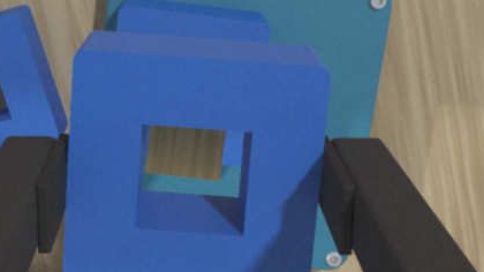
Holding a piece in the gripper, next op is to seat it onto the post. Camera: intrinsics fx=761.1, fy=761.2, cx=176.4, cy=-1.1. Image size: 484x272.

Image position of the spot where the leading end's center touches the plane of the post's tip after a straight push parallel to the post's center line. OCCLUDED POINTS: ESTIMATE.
[191, 103]

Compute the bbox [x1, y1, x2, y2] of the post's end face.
[145, 100, 229, 181]

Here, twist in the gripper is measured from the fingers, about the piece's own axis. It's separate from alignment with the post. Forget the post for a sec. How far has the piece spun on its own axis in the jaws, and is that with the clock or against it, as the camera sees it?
4 degrees with the clock

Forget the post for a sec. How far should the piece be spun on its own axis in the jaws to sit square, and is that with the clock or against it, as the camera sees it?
4 degrees against the clock

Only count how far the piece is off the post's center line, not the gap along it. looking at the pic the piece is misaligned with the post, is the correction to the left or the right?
to the left

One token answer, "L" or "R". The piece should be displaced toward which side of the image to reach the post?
L

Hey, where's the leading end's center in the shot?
[193, 147]

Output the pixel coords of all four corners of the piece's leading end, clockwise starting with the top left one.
[87, 29], [317, 45], [295, 260], [76, 243]

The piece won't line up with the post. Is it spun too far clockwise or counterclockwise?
It's spun 3° too far counterclockwise.

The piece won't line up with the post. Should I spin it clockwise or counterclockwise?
Spin it 3° clockwise.

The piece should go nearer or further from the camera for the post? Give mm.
Further, 10 mm.

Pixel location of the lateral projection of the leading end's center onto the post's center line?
[187, 192]

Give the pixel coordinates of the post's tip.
[186, 141]

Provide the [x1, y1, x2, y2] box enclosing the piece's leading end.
[76, 29, 317, 260]

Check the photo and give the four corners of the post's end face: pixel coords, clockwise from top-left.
[153, 100], [229, 109], [219, 181], [145, 172]

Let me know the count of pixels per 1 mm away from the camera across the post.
3.7
